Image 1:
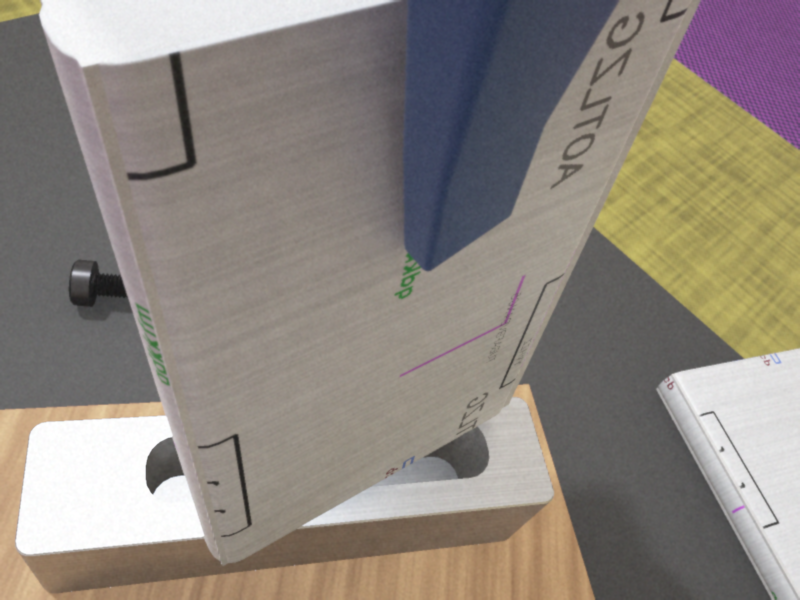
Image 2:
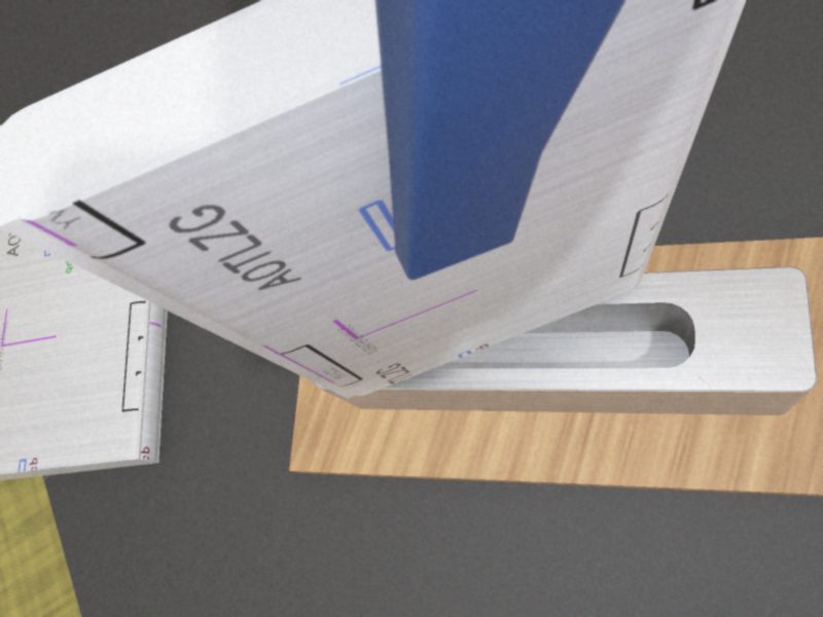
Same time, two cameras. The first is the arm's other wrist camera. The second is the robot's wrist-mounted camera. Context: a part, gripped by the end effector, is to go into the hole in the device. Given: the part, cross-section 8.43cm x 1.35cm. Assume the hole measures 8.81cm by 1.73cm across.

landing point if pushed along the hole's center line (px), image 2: x=488, y=326
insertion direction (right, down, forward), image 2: [0.30, 0.30, 0.91]
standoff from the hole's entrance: 4.4 mm
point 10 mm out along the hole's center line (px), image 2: x=513, y=326
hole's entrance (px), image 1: x=328, y=457
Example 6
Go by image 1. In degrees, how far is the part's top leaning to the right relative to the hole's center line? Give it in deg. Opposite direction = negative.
-6.8
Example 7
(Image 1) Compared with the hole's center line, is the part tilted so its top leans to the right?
no
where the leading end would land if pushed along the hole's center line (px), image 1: x=362, y=466
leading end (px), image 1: x=366, y=459
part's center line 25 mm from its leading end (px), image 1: x=374, y=411
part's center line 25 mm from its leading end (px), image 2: x=474, y=296
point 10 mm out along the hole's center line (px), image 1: x=334, y=441
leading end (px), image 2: x=484, y=321
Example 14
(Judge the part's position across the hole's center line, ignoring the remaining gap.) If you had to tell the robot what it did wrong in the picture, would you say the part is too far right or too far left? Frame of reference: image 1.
I'd say it's too far right.
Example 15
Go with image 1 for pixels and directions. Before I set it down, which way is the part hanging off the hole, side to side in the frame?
Right
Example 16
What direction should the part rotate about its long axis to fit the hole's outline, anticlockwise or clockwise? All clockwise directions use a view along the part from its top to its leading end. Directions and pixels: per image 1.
clockwise
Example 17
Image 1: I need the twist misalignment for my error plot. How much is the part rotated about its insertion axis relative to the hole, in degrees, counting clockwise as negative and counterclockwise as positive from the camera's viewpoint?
22.7°
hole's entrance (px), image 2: x=519, y=337
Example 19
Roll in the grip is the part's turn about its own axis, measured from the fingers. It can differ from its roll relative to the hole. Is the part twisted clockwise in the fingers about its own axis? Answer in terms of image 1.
yes
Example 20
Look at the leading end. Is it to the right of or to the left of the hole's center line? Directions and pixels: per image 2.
left
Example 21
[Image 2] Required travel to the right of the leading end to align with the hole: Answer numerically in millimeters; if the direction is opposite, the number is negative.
8.4
